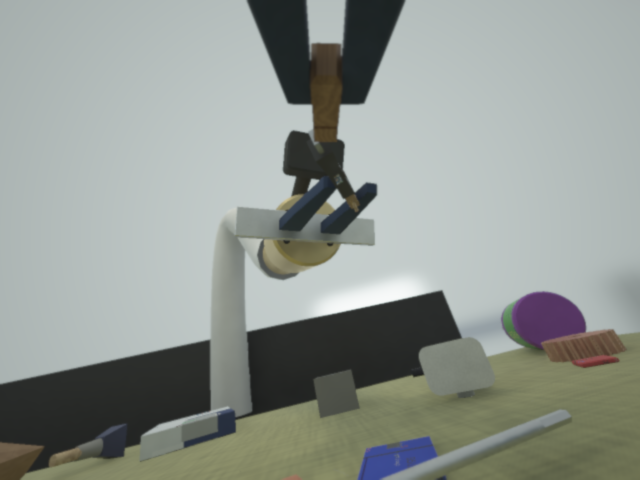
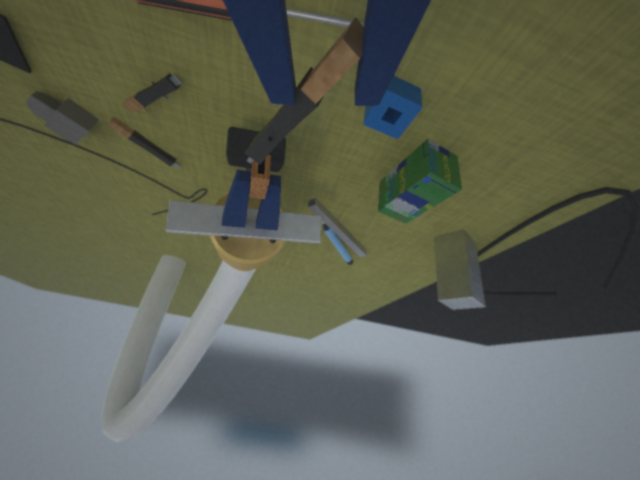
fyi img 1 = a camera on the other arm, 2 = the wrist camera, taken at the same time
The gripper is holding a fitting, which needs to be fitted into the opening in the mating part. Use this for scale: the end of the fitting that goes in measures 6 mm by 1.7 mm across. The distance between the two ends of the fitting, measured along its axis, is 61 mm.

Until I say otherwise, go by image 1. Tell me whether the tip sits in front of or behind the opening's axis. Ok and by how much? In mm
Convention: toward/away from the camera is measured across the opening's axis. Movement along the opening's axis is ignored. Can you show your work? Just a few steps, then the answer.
Tip at (313, 136), opening at (325, 126)
Gap along the axis ≈ 2.8 mm
Pushed straight in, it lands at (312, 131)
Its miss has a component of 5.0 px toward the viewer
Scale that way ≈ 2.86 px/mm
Offset = 5.0 / 2.86 = 1.7 mm
Answer: 1.7 mm in front
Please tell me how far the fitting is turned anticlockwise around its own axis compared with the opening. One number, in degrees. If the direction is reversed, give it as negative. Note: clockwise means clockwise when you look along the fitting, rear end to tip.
-24
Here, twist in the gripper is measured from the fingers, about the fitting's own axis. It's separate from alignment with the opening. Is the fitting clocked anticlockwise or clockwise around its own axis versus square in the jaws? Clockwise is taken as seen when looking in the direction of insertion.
clockwise
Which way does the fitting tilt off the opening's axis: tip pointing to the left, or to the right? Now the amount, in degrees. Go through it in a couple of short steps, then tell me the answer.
Tip at (313, 136)
50 mm back along its center line: (348, 193)
If it were straight, that would be at (316, 195)
The difference has a component of 31.0 px to the right
At about 2.0 px/mm, that's 31.0 / 2.0 = 15.5 mm
Its rear end leans asin(15.5 / 50) = 18° that way, so its tip points to the left
Answer: 18° left
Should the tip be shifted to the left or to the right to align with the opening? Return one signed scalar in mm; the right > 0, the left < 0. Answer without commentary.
3.9
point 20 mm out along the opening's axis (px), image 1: (325, 159)
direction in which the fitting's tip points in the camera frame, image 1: [-0.30, -0.20, -0.93]
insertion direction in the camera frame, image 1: [0.01, -0.22, -0.98]
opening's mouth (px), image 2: (261, 165)
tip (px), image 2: (252, 156)
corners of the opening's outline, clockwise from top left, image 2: (258, 157), (265, 158), (264, 174), (257, 173)
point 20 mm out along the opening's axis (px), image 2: (265, 138)
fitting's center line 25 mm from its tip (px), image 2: (280, 124)
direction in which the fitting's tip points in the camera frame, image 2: [-0.58, 0.16, 0.80]
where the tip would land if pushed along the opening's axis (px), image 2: (251, 160)
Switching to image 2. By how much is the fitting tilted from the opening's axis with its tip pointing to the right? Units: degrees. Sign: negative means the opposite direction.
-18
